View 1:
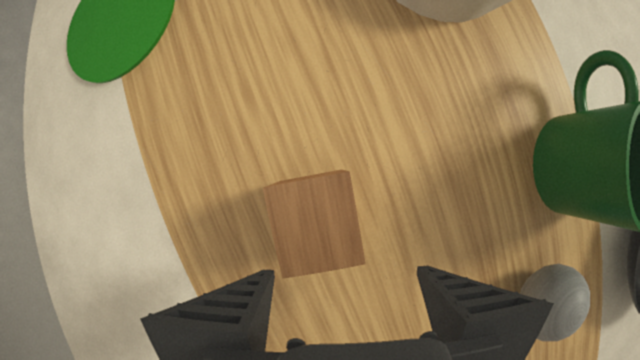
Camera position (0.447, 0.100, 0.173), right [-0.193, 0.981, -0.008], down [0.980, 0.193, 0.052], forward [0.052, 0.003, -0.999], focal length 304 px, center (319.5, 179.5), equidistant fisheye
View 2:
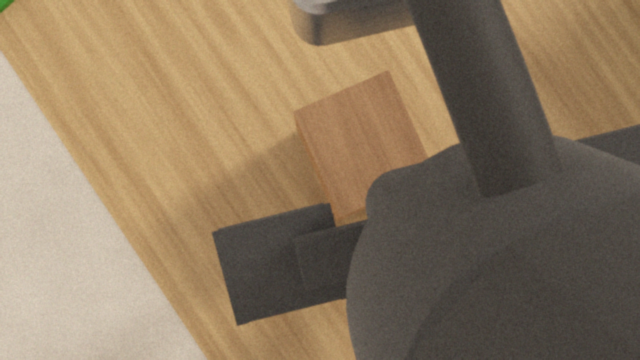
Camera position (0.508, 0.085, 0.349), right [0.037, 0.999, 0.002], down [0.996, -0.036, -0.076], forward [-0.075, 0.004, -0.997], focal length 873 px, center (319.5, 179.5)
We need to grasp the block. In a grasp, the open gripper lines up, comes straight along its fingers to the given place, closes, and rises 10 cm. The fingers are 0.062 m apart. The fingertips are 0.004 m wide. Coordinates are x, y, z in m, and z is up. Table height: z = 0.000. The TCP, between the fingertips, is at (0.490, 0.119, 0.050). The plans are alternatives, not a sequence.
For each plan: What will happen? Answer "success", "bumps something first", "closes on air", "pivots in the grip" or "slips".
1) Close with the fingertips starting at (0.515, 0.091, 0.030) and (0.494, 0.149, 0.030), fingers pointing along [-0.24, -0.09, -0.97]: closes on air
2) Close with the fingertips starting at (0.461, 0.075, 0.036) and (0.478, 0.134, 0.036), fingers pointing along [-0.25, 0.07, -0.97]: success
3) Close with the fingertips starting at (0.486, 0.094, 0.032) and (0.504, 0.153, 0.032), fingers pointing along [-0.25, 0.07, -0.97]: bumps something first
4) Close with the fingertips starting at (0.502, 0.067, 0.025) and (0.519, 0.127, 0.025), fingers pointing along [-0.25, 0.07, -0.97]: closes on air
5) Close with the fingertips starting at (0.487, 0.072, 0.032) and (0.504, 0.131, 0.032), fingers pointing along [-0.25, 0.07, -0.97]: slips
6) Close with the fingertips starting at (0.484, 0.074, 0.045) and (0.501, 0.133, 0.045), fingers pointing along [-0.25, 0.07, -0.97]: slips
